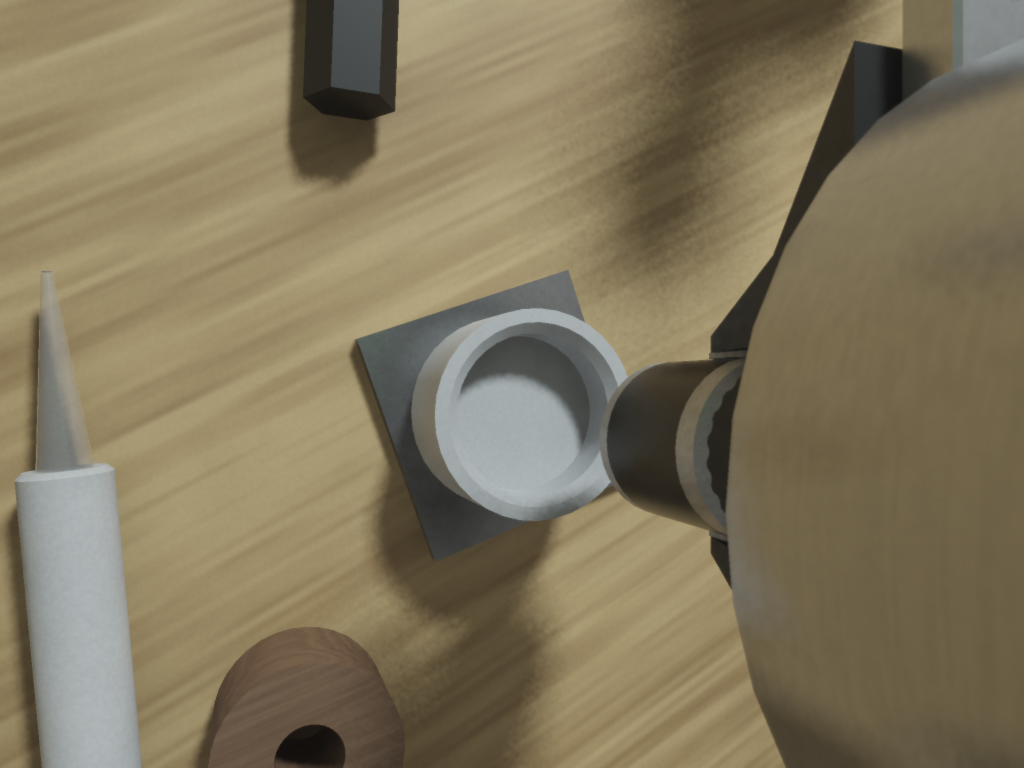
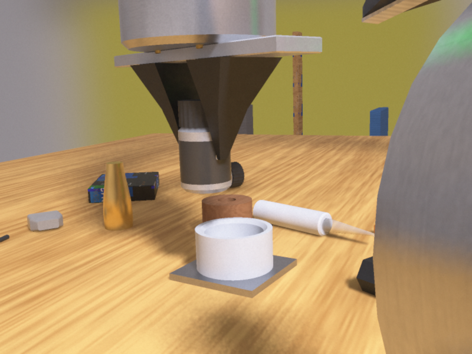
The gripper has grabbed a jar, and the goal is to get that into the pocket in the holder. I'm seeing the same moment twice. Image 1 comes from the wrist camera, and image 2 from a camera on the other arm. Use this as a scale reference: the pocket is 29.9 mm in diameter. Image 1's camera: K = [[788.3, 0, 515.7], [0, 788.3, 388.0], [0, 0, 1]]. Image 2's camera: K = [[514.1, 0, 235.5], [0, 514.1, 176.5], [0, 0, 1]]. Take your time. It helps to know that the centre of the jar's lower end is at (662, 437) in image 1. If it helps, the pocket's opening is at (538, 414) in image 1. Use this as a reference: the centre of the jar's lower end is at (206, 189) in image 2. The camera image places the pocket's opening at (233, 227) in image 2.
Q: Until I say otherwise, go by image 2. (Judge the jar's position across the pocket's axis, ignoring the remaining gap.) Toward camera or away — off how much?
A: 5.4 mm toward the camera.
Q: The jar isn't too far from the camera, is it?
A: No, it isn't.
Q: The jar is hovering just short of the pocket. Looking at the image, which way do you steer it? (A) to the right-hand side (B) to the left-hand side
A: A
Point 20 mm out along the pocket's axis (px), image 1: (583, 418)
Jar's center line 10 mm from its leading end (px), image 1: (695, 441)
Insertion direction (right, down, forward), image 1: [-0.33, 0.00, 0.94]
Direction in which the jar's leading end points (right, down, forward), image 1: [-0.33, 0.00, 0.94]
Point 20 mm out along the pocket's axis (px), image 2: (232, 188)
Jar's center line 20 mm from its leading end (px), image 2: (204, 147)
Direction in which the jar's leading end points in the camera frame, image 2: [0.03, 0.98, 0.18]
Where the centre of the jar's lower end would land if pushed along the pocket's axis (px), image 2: (208, 231)
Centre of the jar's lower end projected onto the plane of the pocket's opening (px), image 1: (605, 431)
